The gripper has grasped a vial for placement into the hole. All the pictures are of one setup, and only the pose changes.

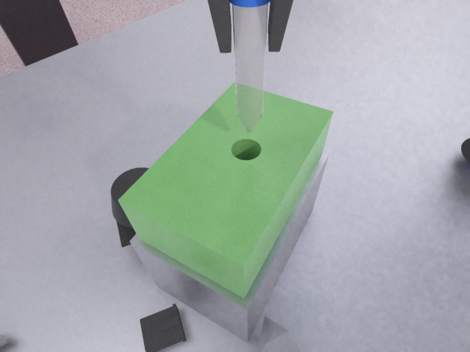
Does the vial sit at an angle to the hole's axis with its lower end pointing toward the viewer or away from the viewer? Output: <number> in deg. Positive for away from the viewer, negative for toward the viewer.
0
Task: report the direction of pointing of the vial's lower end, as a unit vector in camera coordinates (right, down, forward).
[0.04, 0.64, 0.77]

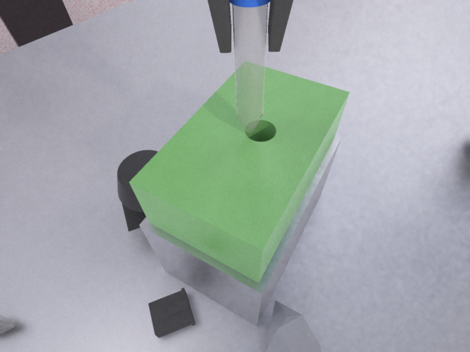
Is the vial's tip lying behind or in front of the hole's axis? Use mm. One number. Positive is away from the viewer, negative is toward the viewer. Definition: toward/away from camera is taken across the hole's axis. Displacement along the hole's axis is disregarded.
-3
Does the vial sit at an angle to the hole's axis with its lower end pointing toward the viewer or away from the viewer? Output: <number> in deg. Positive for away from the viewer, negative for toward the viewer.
-2
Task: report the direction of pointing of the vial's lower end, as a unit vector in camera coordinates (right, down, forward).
[0.04, 0.64, 0.77]

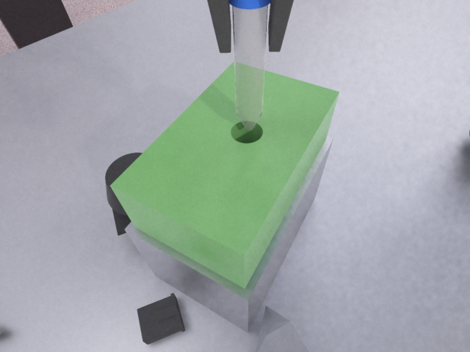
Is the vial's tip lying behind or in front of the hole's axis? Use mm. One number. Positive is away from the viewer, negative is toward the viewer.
+2
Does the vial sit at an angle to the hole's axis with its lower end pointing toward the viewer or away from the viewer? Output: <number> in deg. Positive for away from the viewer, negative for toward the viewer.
0
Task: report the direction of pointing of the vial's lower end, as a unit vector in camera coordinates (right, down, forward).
[0.04, 0.61, 0.79]

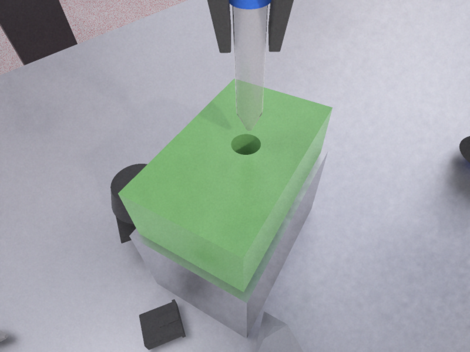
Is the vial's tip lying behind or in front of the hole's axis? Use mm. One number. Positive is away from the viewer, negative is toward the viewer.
-1
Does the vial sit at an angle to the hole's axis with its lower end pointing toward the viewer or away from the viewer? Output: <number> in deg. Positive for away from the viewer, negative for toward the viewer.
+2
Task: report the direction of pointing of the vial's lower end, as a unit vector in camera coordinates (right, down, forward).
[0.04, 0.61, 0.79]

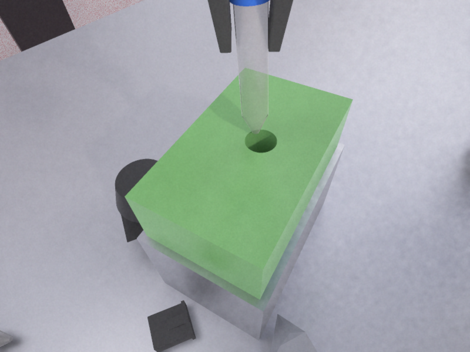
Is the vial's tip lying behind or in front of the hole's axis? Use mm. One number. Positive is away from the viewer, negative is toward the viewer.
+3
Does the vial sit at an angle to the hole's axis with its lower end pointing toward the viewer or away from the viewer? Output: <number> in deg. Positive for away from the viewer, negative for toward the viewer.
-4
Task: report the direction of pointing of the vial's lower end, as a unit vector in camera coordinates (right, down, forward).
[0.08, 0.66, 0.75]

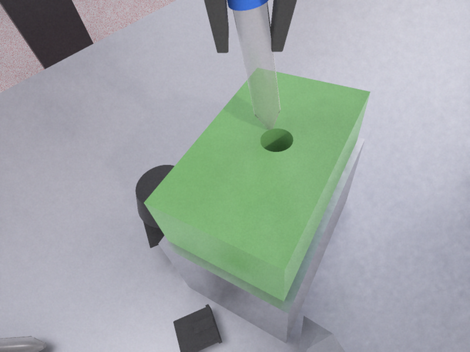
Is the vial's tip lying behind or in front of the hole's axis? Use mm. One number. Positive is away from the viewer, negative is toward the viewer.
+7
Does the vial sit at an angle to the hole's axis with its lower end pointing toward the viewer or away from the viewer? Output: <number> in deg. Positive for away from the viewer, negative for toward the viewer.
0
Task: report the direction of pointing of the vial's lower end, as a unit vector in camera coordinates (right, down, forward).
[0.21, 0.60, 0.77]

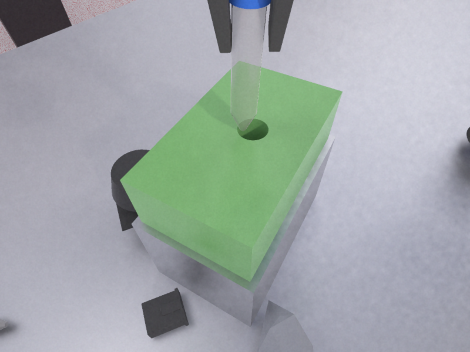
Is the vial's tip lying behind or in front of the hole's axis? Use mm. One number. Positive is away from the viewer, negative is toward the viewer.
-2
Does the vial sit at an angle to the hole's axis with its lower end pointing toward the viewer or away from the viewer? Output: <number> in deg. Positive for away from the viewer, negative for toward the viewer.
0
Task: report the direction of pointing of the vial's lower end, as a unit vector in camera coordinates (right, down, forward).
[-0.02, 0.61, 0.79]

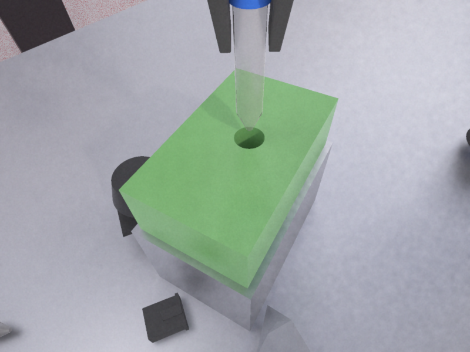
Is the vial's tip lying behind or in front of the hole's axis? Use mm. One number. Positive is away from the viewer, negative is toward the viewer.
0
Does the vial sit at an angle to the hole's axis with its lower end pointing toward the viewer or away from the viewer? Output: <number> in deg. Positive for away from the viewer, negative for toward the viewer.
0
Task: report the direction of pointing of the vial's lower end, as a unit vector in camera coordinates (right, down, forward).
[0.04, 0.61, 0.79]
